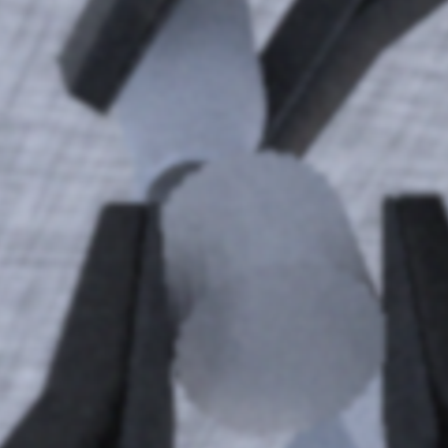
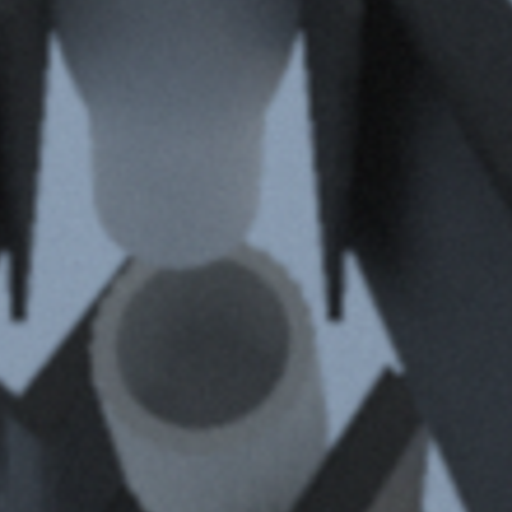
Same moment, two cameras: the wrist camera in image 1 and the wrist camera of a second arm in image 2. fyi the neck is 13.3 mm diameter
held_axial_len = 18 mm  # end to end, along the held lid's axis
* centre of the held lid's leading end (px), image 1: (251, 234)
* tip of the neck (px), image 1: (195, 207)
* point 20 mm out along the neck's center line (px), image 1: (200, 311)
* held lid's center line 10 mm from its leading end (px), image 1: (267, 296)
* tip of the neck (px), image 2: (176, 191)
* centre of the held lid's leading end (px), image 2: (202, 340)
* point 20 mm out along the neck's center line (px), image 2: (176, 314)
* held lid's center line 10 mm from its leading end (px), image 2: (215, 395)
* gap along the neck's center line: 0.013 m
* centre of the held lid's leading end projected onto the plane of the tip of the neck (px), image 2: (204, 261)
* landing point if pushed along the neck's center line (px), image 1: (244, 174)

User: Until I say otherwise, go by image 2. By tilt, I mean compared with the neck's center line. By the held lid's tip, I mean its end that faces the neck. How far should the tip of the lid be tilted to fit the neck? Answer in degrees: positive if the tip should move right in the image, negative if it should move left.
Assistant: +7°

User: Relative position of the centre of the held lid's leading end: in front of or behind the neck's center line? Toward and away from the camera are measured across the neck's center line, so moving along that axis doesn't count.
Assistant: in front

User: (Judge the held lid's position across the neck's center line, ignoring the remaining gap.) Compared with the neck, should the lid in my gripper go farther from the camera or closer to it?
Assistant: It should go farther from the camera.

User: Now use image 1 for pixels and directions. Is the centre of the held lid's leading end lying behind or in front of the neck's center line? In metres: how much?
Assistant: 0.003 m in front

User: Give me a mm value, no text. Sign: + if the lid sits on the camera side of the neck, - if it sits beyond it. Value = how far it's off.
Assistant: 3
